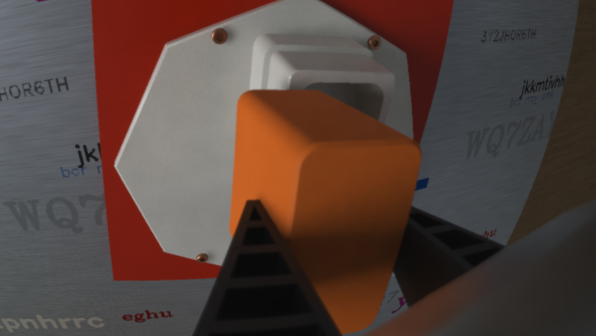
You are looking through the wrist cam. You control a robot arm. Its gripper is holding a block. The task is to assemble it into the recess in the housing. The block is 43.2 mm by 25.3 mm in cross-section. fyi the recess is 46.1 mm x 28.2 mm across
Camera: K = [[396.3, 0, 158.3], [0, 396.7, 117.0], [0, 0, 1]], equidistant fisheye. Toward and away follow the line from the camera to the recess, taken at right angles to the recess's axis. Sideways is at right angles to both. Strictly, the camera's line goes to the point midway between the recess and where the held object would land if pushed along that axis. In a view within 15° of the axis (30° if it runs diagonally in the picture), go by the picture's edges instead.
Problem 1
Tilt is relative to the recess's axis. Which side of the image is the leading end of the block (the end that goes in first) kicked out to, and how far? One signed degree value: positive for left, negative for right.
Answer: 7°

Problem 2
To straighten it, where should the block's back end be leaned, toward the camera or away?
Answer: It should be leaned away from the camera.

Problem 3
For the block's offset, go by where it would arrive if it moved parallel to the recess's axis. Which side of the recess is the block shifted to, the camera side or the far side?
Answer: The camera side, 12 mm.

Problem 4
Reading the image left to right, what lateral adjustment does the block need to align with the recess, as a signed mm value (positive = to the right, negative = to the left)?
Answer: +15 mm
